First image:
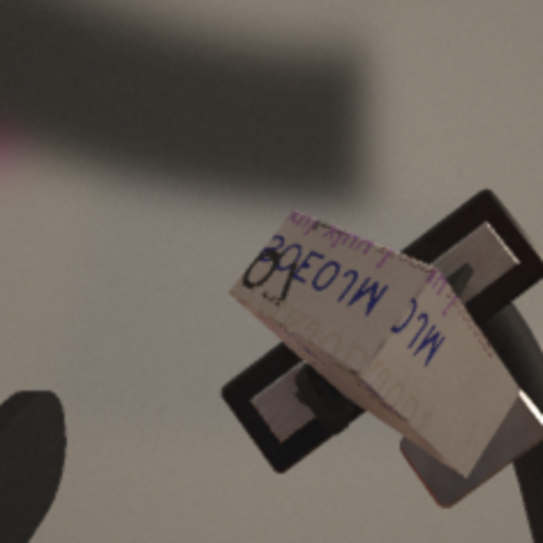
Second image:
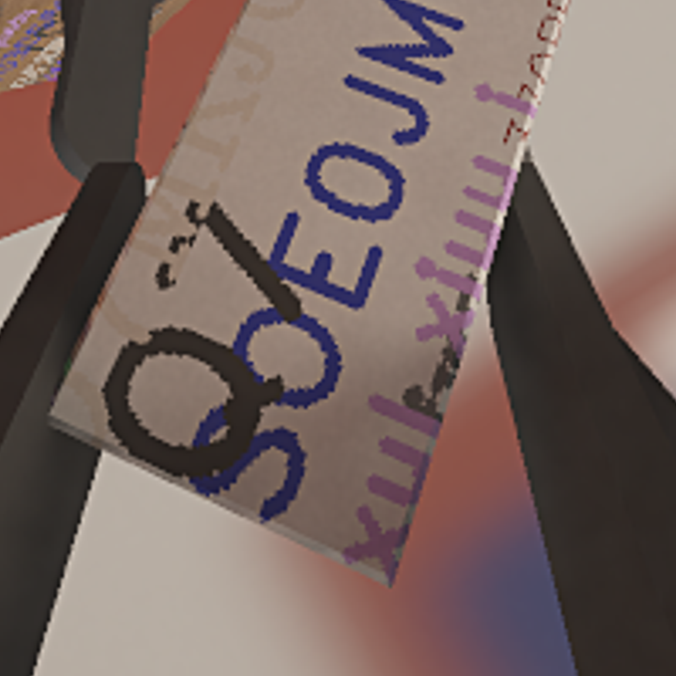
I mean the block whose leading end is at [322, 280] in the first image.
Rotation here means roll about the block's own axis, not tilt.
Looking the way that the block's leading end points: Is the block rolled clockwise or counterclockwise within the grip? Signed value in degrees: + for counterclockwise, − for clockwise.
-22

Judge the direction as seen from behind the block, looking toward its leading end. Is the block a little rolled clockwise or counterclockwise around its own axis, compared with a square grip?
Clockwise

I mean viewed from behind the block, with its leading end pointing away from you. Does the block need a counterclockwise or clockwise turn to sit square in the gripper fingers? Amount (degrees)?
Counterclockwise, 22°
